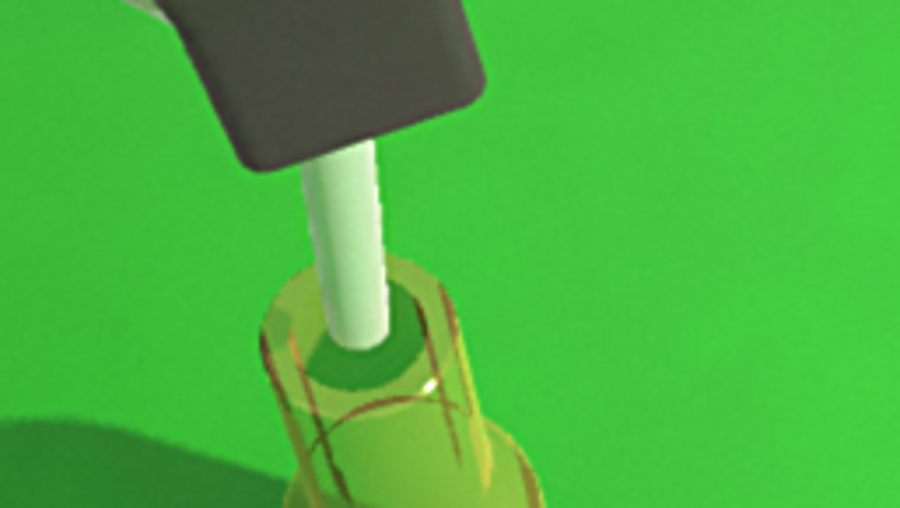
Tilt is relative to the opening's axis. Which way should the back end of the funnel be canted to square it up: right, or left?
It should be canted left.

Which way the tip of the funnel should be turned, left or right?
It should be turned to the right.

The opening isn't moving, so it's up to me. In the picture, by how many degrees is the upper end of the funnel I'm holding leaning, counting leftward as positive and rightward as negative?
-5.6°

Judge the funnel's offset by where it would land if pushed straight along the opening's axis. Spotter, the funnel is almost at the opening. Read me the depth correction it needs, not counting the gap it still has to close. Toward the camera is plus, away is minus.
-3.2 mm

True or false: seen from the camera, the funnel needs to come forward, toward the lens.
False

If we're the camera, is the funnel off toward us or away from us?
toward us

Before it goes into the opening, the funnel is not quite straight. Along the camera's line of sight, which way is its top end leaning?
Away from the camera

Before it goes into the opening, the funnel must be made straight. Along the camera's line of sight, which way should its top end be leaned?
Toward the camera

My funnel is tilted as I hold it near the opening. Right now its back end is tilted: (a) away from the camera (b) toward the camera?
a
